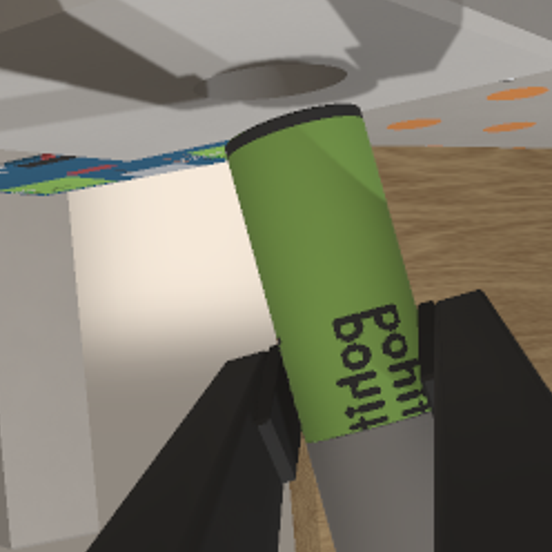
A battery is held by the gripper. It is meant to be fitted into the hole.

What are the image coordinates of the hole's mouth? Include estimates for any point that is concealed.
(269, 83)

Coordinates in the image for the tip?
(291, 127)

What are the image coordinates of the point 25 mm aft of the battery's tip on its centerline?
(343, 312)

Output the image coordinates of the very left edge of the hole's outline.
(193, 91)

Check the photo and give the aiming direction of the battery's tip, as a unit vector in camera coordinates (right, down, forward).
[-0.26, -0.96, 0.04]

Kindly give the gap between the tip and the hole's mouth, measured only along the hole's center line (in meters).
0.0074

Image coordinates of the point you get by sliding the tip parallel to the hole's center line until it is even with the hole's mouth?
(286, 70)

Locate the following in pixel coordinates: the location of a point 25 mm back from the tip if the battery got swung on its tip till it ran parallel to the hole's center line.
(308, 319)

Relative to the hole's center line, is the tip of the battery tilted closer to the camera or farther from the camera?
Farther

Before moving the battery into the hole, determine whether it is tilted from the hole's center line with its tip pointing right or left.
Left

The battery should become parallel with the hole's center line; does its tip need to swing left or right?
Right

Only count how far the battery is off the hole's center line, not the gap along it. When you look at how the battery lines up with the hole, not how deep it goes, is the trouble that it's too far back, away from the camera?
No
